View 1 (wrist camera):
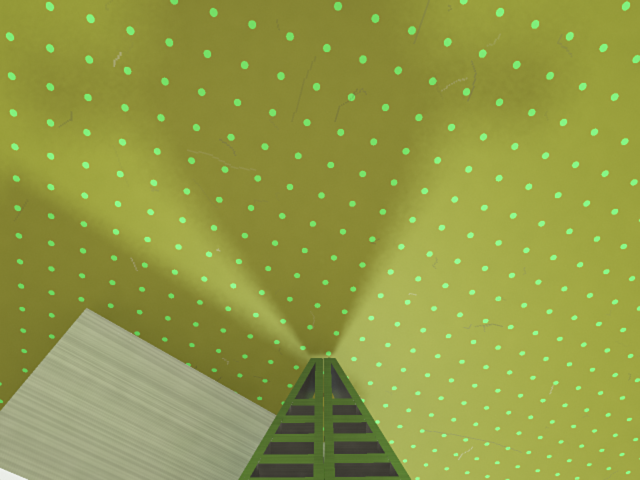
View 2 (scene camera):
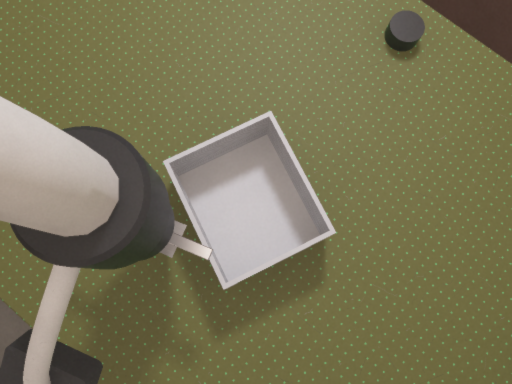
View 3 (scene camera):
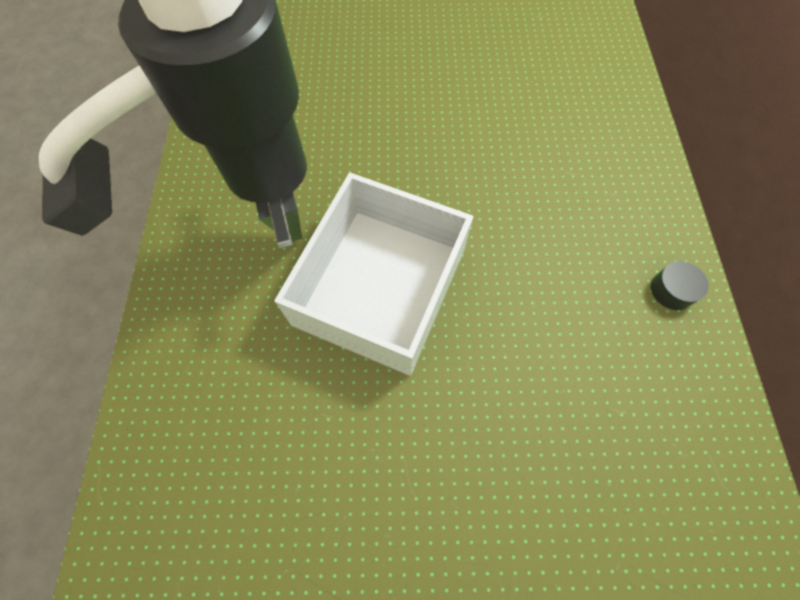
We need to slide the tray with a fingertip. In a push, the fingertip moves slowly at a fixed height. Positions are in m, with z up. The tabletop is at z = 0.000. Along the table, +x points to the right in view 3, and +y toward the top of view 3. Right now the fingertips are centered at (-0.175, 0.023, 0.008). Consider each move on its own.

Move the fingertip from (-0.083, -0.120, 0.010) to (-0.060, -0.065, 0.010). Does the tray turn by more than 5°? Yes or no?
Yes

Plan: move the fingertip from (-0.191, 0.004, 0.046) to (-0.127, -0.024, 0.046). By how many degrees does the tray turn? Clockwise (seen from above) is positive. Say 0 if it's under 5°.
-9

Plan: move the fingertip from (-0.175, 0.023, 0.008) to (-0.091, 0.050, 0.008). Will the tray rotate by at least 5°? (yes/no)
yes

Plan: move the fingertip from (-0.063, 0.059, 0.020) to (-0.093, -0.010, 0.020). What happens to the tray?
It slides along with almost no turn.

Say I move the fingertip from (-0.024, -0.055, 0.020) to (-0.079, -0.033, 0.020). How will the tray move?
It slides along with almost no turn.

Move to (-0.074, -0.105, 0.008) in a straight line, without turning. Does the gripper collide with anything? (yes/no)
yes
